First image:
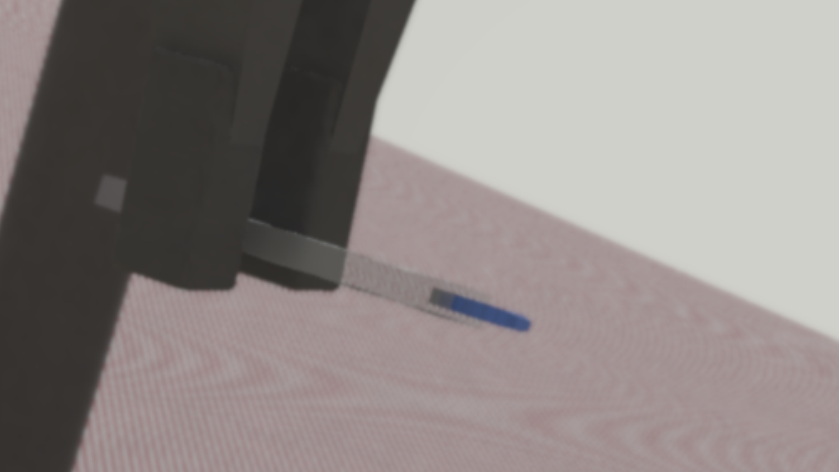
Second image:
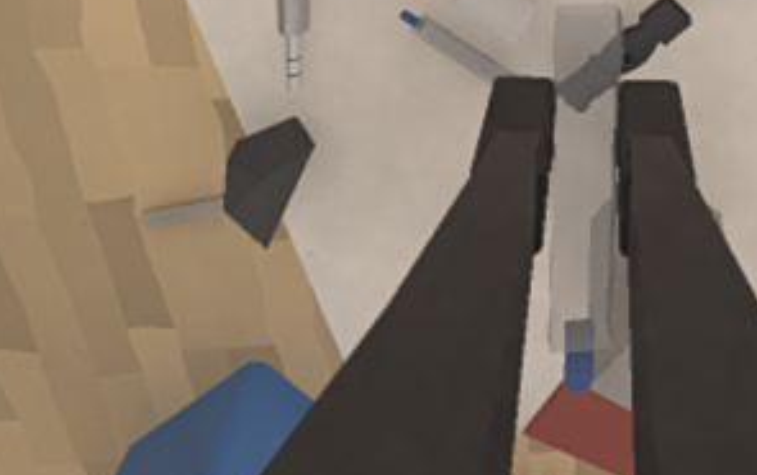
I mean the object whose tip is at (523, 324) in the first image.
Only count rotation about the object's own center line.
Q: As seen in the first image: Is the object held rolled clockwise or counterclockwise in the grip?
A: Clockwise
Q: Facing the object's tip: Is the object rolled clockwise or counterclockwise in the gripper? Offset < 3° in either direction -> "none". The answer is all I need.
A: Clockwise
